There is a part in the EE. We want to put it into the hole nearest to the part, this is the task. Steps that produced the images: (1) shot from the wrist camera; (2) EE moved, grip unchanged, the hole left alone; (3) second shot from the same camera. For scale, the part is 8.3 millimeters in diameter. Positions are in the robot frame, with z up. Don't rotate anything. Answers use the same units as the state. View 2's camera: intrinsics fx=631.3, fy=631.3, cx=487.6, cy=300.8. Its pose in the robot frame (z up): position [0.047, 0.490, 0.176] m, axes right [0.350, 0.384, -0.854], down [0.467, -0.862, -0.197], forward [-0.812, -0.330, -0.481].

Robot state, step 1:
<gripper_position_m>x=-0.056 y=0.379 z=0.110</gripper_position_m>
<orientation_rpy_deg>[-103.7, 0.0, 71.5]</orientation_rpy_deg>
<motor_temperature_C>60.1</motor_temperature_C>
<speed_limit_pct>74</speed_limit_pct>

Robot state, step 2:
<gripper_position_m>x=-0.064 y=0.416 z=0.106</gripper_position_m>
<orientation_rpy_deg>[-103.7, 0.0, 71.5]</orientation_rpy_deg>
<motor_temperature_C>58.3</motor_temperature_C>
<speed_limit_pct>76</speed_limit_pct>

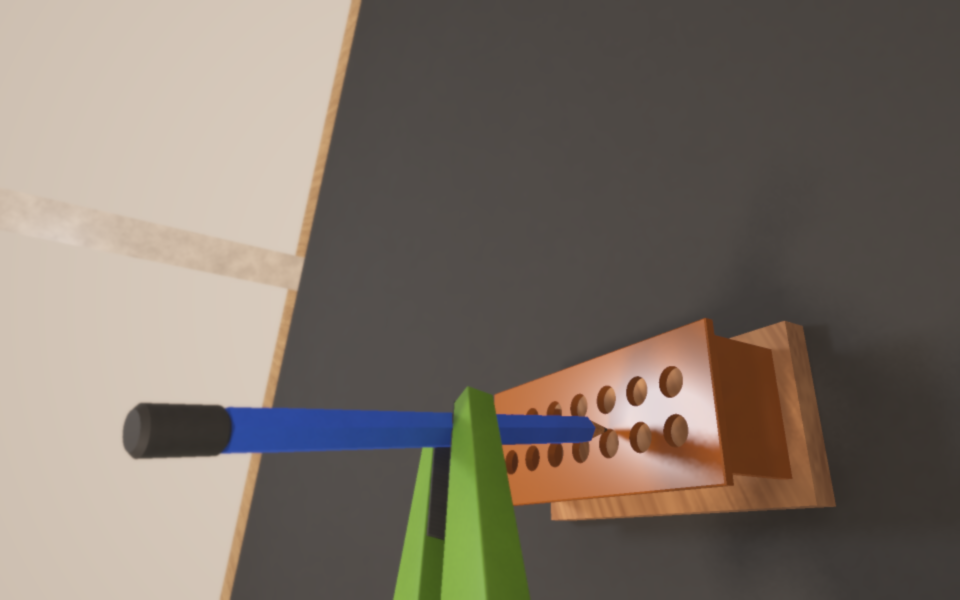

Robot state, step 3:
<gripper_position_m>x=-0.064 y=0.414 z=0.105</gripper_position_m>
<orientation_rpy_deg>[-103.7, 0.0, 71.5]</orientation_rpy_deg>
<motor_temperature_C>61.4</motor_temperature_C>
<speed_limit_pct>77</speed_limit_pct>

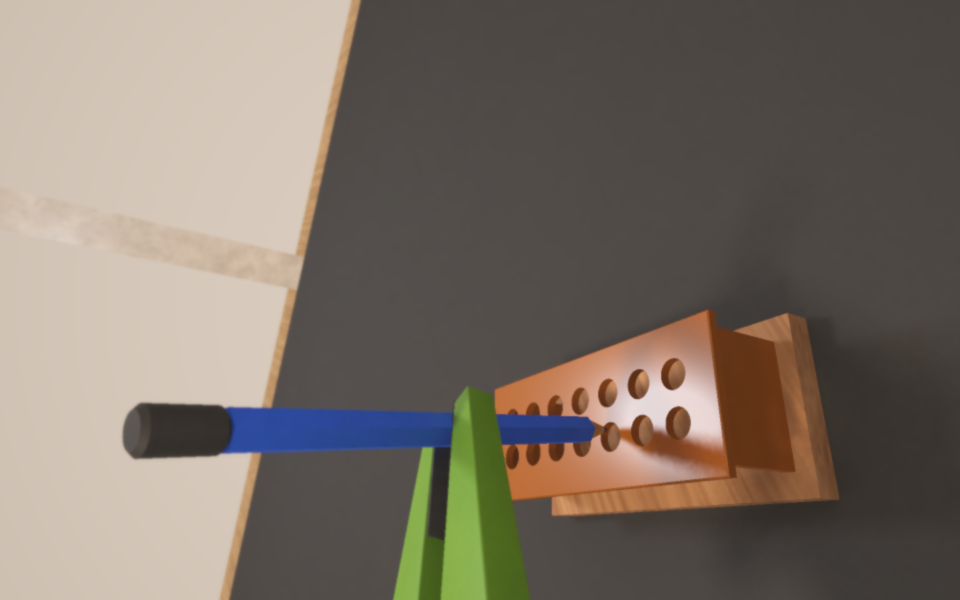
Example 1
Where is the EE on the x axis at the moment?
-0.064 m
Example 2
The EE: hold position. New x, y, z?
x=-0.064 y=0.414 z=0.105
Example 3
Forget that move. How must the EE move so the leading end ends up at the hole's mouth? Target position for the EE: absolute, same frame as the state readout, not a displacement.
x=-0.061 y=0.413 z=0.105
